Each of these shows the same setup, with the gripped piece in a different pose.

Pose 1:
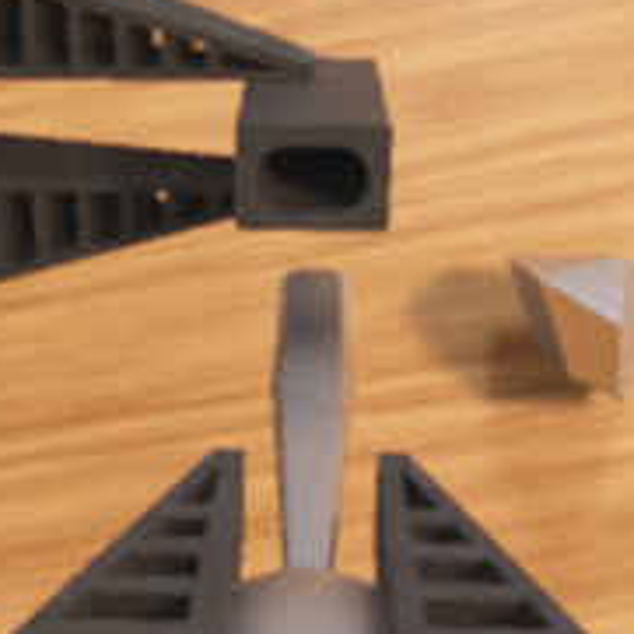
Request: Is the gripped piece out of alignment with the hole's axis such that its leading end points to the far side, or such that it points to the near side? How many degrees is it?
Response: Far side, 1°

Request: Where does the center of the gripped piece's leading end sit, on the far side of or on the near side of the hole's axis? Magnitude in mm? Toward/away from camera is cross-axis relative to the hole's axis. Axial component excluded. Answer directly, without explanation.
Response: Far side, 15.6 mm

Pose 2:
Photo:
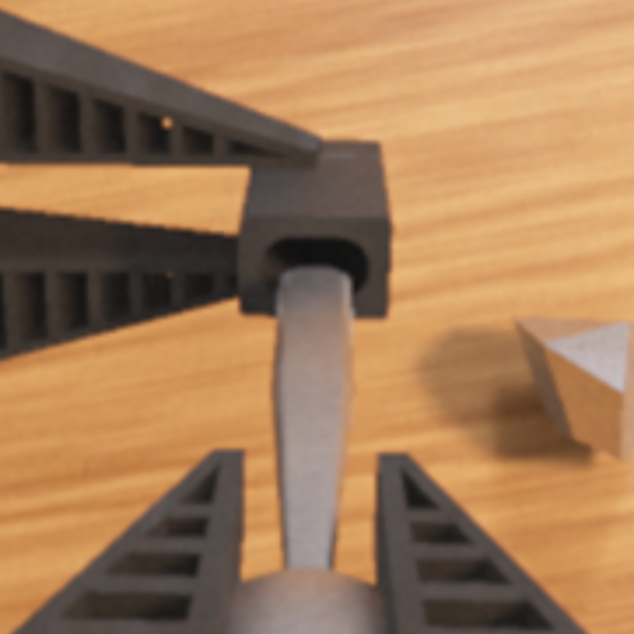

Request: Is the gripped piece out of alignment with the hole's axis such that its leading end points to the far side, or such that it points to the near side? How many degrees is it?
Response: 0°

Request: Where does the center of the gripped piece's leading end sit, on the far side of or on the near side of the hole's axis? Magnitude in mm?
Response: 0.0 mm
